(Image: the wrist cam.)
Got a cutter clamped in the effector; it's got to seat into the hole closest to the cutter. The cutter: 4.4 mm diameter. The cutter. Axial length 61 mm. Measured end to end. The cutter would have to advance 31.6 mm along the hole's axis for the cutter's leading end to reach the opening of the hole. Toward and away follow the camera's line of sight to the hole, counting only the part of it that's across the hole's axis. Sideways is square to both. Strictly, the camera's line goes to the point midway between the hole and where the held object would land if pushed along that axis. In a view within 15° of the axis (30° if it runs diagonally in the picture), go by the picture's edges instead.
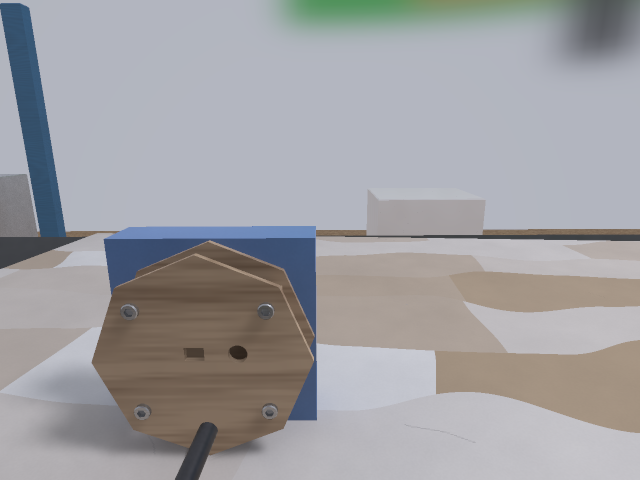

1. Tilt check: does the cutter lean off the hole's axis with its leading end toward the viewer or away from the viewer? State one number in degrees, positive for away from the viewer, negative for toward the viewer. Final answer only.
-7
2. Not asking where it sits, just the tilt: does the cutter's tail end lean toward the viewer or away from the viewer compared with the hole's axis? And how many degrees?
7° away
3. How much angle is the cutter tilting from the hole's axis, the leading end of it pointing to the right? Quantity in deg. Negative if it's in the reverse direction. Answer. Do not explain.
3
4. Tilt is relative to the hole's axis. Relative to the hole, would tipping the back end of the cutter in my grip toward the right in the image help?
Yes
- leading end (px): (209,428)
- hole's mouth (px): (237,354)
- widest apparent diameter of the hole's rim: 20 px
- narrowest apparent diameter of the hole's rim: 17 px
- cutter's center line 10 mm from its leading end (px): (192,465)
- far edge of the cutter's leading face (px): (207,433)
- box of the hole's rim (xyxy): [227, 345, 247, 363]
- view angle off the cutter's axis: 49°
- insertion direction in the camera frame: [0.00, -0.24, 0.97]
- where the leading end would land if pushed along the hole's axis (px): (236,355)
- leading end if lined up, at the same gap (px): (210,426)
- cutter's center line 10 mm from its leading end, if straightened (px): (196,462)
